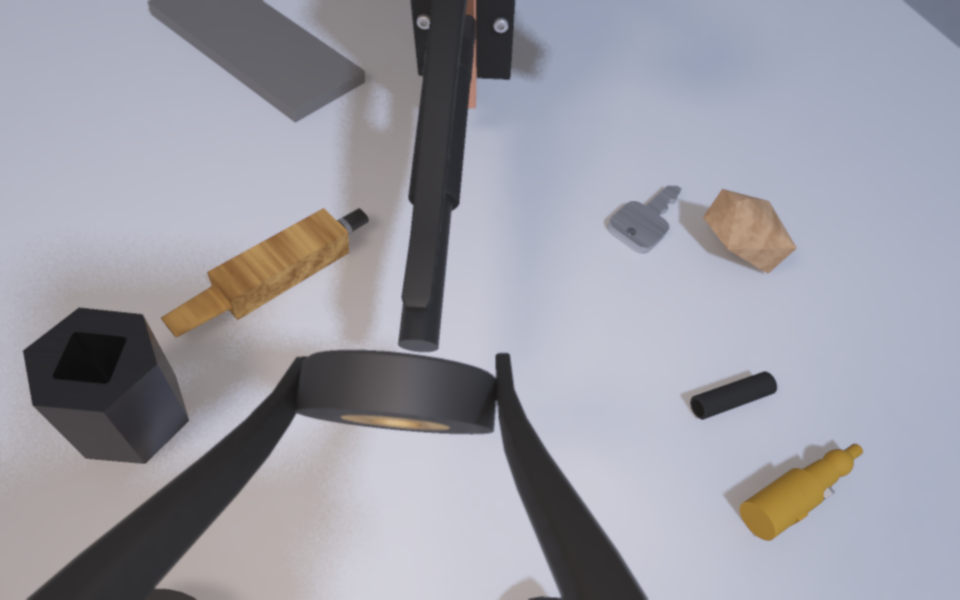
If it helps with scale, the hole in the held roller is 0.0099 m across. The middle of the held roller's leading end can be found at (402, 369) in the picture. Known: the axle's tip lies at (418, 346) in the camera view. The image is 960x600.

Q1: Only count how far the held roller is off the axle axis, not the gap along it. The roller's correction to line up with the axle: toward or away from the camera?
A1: Away
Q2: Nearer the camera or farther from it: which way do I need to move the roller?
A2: Farther from it.
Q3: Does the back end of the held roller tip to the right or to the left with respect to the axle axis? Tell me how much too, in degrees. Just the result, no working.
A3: 0°
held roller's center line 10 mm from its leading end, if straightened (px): (396, 421)
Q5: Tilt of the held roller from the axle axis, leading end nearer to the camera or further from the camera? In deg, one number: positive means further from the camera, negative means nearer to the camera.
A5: -6
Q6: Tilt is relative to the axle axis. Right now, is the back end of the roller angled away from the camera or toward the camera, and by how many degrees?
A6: Away from the camera, 6 degrees
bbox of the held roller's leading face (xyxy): [304, 348, 497, 386]
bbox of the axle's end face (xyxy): [397, 339, 438, 352]
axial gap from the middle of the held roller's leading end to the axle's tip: 11.5 mm
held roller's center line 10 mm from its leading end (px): (395, 422)
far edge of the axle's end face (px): (417, 352)
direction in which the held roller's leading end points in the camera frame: [0.09, -0.96, 0.27]
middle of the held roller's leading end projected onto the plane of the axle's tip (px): (408, 314)
